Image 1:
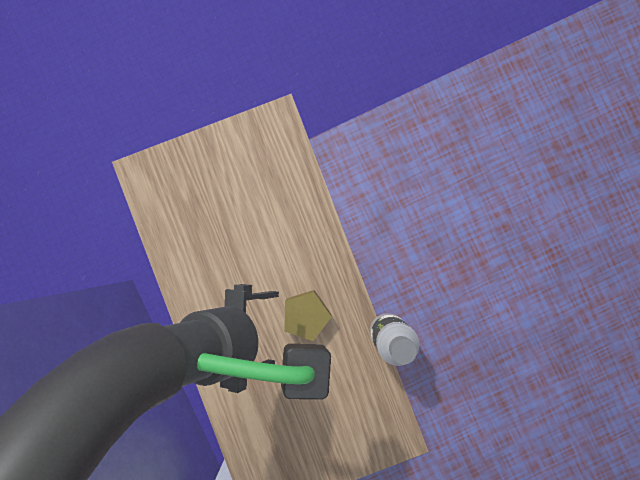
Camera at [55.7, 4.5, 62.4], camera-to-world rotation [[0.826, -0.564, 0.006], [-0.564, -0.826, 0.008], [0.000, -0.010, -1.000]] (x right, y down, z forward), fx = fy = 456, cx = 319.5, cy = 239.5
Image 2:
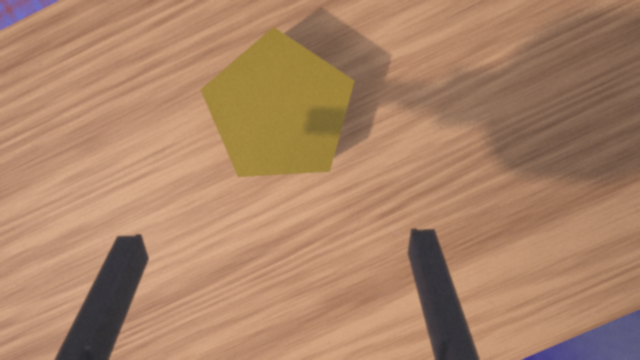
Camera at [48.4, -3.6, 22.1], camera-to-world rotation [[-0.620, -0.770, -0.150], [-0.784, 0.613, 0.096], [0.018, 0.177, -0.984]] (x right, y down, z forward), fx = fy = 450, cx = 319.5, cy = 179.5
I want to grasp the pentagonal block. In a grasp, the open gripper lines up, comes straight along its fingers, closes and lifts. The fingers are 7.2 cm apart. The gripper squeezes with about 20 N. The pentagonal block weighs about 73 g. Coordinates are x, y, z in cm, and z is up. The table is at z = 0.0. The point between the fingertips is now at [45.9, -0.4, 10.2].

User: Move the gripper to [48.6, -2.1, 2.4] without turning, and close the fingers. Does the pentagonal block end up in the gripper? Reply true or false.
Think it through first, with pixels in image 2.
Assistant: Open fingertips: [199, 118] and [366, 115]
Their height above the table: 2.4 cm
Way in: clear.
The fingers overlap it by 0.8 cm from their tips.
Width at the pads: 5.7 cm
Once gripped, the pads press on it about 20° from head-on.
Weight: about 73 g
Center of mass: [281, 109]
The pads can hold that.
Answer: true

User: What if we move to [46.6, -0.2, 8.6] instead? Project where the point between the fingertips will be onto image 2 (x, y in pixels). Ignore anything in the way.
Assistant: [263, 213]

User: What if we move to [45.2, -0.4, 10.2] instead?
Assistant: [294, 263]
